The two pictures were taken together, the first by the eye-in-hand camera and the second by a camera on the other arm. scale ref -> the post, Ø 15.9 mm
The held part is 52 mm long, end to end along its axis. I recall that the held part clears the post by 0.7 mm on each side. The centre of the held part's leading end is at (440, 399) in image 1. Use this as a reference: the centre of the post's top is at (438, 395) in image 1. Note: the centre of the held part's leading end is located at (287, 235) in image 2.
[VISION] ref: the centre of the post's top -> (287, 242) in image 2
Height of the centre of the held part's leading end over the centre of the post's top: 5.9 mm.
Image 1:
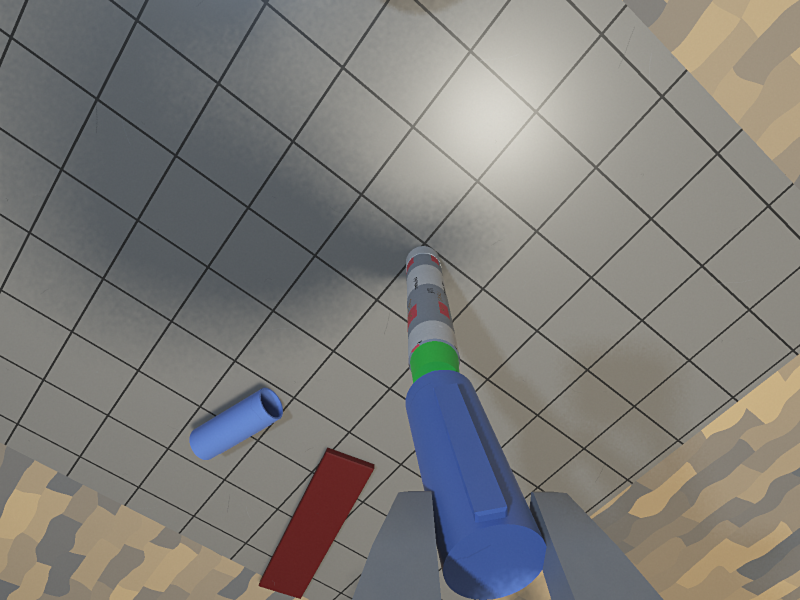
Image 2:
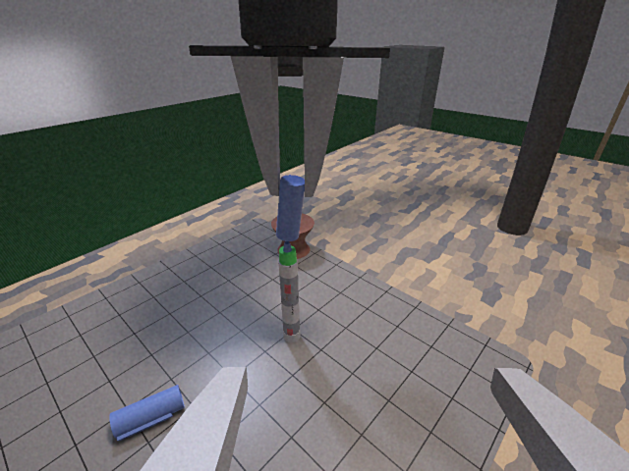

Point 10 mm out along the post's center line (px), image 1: (440, 417)
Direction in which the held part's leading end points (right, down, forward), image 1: [-0.12, -0.40, 0.91]
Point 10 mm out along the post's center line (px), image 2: (286, 232)
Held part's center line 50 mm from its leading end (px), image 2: (292, 181)
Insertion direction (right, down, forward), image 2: [0.00, 0.85, 0.53]
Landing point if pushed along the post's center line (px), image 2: (287, 240)
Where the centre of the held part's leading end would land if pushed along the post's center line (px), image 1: (438, 387)
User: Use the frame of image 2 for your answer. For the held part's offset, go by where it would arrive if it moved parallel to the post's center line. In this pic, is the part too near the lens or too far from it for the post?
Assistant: Too far
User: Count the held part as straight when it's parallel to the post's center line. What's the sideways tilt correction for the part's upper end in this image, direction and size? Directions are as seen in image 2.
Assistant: Left, 7°
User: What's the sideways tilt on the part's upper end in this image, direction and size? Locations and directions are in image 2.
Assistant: Right, 7°
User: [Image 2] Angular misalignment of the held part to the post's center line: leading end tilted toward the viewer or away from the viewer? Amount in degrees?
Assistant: Away, 2°
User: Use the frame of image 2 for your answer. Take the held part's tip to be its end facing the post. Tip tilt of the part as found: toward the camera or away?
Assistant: As found, the tip is tilted 2° away from the camera.
